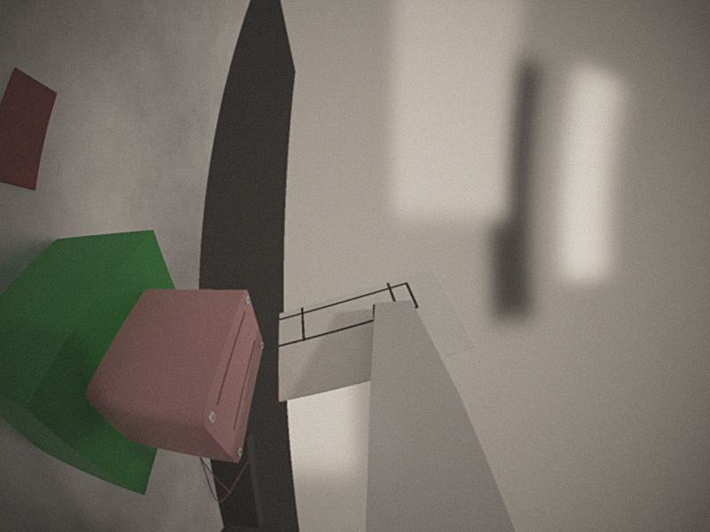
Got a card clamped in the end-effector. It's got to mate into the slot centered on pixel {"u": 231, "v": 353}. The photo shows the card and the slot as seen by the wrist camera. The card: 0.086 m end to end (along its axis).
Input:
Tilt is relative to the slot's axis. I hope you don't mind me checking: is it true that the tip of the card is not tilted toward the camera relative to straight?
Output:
Yes

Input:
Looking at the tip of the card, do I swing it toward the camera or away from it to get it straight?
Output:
Toward

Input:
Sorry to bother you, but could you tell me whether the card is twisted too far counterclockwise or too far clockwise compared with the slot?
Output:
Counterclockwise

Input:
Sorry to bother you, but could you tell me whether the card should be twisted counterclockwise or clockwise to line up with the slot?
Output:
Clockwise

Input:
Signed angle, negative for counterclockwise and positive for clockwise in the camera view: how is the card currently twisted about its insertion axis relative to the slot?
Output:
-2°

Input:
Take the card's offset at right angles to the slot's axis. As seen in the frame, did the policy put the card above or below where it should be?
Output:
Above

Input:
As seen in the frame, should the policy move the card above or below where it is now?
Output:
Below

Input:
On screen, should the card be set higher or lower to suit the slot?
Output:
lower

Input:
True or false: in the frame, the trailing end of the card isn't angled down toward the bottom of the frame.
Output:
True

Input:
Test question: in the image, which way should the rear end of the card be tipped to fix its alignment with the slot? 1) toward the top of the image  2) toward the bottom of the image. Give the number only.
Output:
2

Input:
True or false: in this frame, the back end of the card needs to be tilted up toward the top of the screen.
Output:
False

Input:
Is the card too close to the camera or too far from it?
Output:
Too far

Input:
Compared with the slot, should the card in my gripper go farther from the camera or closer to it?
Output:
It should go closer to the camera.
